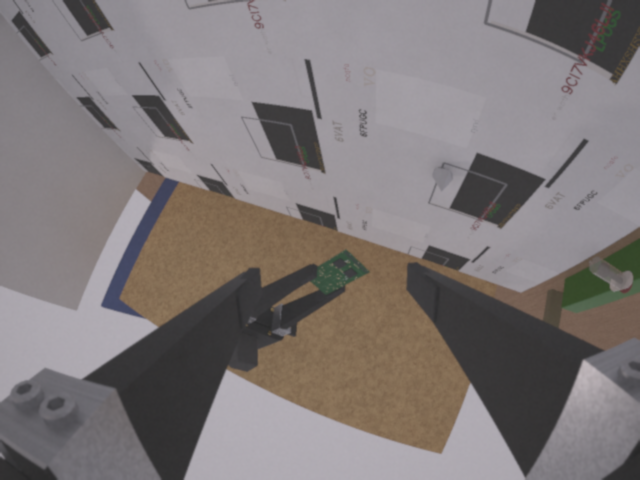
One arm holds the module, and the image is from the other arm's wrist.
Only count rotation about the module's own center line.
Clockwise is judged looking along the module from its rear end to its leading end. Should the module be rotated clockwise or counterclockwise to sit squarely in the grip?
clockwise

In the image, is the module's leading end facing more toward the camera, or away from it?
toward
